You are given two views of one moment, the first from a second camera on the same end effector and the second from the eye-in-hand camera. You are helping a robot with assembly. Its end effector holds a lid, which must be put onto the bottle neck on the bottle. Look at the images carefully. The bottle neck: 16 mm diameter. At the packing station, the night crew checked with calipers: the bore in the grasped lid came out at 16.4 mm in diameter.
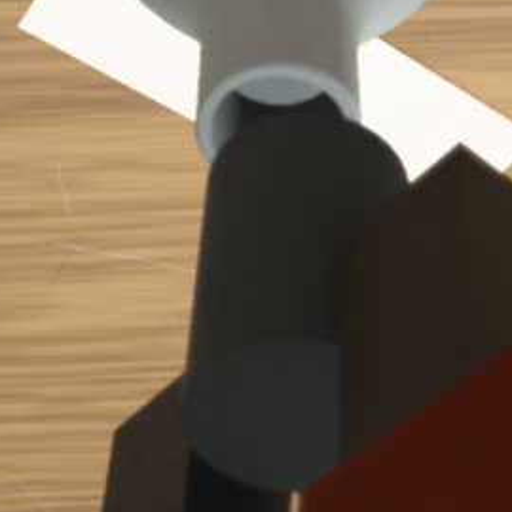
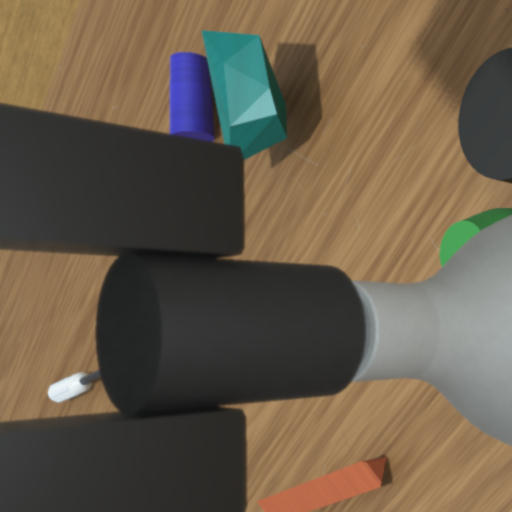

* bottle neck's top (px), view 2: (343, 331)
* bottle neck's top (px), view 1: (278, 132)
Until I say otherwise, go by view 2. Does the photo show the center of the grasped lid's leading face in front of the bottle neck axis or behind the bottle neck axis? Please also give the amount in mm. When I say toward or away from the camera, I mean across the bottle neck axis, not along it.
3.6 mm in front
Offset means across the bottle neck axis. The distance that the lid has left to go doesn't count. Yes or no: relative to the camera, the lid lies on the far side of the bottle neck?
No
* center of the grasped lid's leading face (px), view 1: (308, 191)
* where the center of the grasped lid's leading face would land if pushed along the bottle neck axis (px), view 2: (358, 330)
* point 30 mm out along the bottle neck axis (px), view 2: (149, 331)
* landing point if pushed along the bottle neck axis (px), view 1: (308, 151)
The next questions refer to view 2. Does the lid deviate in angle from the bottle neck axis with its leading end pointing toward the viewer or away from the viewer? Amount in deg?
2 degrees toward
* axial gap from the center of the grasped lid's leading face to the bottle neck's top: 5.8 mm
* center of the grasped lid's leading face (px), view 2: (326, 330)
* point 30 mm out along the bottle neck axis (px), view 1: (277, 372)
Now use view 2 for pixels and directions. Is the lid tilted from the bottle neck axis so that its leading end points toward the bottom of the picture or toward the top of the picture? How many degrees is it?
1 degree up
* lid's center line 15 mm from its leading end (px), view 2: (230, 332)
